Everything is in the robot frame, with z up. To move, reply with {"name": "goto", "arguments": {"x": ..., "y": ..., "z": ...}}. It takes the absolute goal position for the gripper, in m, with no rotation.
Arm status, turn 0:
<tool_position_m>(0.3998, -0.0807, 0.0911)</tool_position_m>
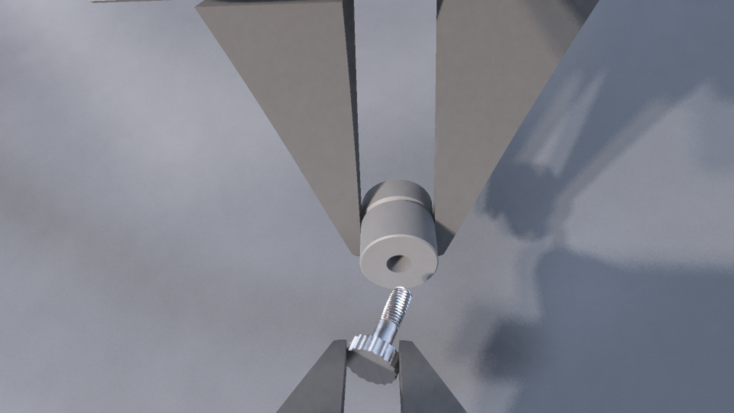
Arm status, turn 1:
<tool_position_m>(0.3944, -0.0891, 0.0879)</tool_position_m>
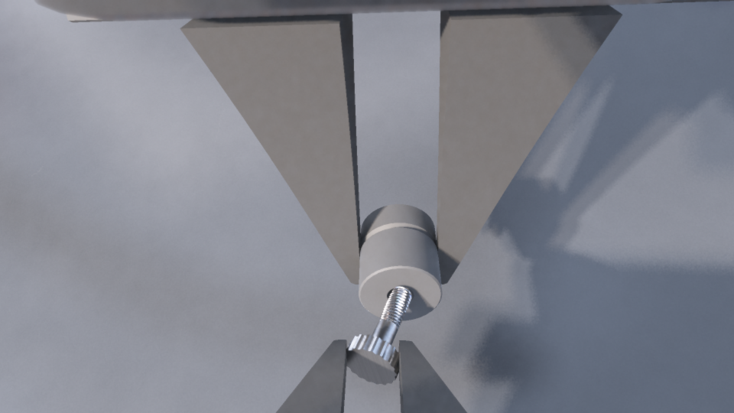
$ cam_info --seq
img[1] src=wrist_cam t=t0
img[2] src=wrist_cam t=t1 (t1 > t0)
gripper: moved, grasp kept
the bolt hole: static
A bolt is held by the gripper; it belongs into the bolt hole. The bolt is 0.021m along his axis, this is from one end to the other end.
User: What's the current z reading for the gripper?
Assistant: 0.0879
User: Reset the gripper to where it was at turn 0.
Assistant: {"name": "goto", "arguments": {"x": 0.3998, "y": -0.0807, "z": 0.0911}}
